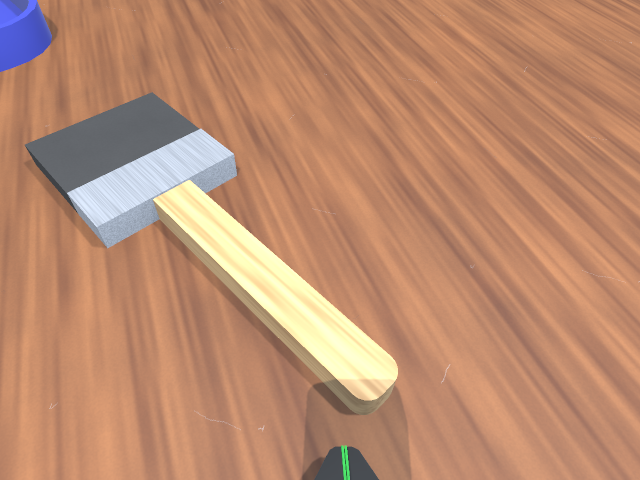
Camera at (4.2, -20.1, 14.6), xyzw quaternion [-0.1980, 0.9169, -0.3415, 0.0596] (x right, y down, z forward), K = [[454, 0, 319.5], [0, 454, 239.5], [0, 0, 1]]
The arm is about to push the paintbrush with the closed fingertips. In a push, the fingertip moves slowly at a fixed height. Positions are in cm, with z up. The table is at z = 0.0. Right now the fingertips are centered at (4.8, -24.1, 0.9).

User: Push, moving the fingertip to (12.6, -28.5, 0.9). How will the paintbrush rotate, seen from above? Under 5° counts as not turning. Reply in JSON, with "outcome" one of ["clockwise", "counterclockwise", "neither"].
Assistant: {"outcome": "neither"}

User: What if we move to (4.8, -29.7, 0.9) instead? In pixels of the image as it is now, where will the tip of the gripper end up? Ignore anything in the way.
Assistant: (401, 300)

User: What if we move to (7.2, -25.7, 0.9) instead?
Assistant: (294, 367)
